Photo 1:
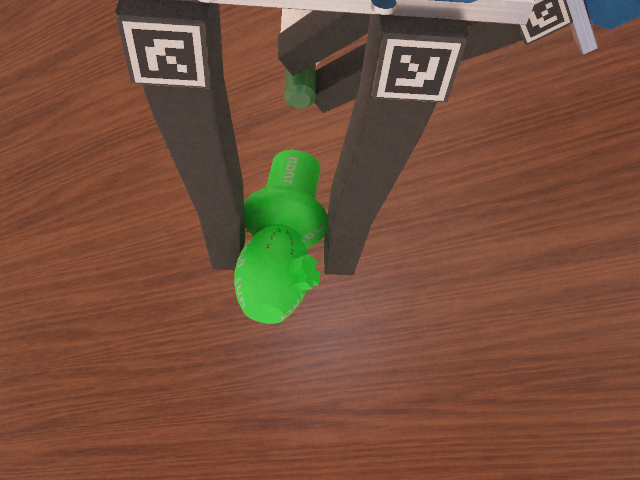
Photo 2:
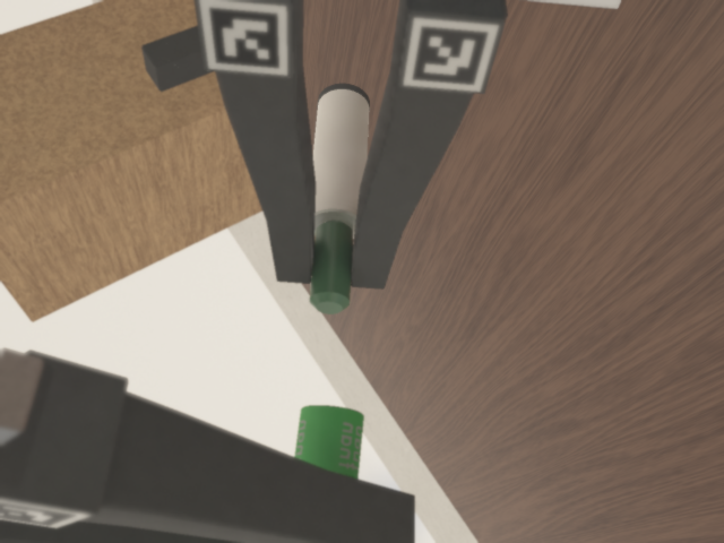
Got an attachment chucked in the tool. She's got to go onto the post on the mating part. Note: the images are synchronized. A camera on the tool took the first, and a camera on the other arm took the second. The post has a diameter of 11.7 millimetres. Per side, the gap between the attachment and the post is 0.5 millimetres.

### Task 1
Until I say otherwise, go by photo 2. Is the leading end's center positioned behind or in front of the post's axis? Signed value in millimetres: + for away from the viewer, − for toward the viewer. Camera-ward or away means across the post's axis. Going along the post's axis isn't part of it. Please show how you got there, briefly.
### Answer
Photo 2: leading end at (332, 412), post at (329, 308)
Photo 1: leading end at (296, 166), post at (299, 100)
Let g be the gap along the axis, d the offset away from photo 2's camera, and s the offset to the right in photo 2
s ≈ 2.9 mm
In photo 2 it looks 27.6 mm out along the axis: 0.88 g + 0.47 d = 27.6
In photo 1 it looks -0.3 mm across the axis (right is positive): -0.81 d + 0.58 s = -0.3
Solving: g = 30.1 mm, d = 2.4 mm
Final answer: +2.4
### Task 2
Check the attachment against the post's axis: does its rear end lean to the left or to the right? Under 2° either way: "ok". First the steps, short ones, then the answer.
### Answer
Leading end at (332, 412)
10 mm back along its center line: (328, 450)
If it were straight, that would be at (330, 449)
The difference has a component of 1.9 px to the left
At about 3.84 px/mm, that's 1.9 / 3.84 = 0.5 mm
Its rear end leans asin(0.5 / 10) = 3° that way, so its leading end points to the right
Final answer: left
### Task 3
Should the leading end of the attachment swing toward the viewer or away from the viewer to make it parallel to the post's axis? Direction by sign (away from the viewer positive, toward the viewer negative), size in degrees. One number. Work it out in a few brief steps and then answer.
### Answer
Leading end at (332, 412)
10 mm back along its center line: (328, 450)
If it were straight, that would be at (330, 449)
The difference has a component of 1.5 px away from the viewer
At about 1.11 px/mm, that's 1.5 / 1.11 = 1.4 mm
Its rear end leans asin(1.4 / 10) = 8° that way, so its leading end points toward the viewer
Final answer: +8
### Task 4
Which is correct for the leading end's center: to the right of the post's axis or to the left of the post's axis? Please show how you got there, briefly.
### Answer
Leading end at (332, 412), post at (329, 308)
Gap along the axis ≈ 30.0 mm
Pushed straight on, it lands at (338, 312)
Its miss has a component of 10.2 px to the right
Scale that way ≈ 3.47 px/mm
Offset = 10.2 / 3.47 = 2.9 mm
Final answer: right
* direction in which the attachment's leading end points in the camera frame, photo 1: [0.15, -0.82, 0.56]
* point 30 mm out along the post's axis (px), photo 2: (321, 408)
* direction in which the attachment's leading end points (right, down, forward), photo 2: [0.10, -0.91, 0.39]
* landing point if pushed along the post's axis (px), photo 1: (298, 108)
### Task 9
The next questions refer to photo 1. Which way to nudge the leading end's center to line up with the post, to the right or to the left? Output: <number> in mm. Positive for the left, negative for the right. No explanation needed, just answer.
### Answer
-0.3
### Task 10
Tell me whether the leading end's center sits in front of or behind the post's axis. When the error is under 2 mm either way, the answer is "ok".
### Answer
behind
